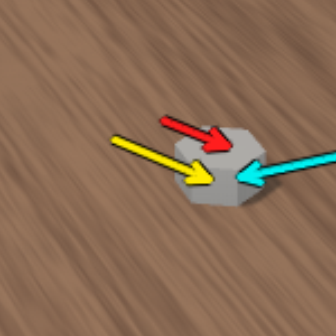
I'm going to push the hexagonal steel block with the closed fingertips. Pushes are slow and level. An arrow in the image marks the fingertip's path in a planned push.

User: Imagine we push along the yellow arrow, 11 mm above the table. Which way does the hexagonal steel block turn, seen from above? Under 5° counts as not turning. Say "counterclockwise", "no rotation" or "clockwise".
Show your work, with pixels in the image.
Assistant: The push goes from [114, 139] to [208, 179].
In the image, it goes mostly right.
The center of mass is at [219, 165].
The push's line passes below the center of mass.
Pushing right, below the center of mass, turns it counterclockwise.
Answer: counterclockwise
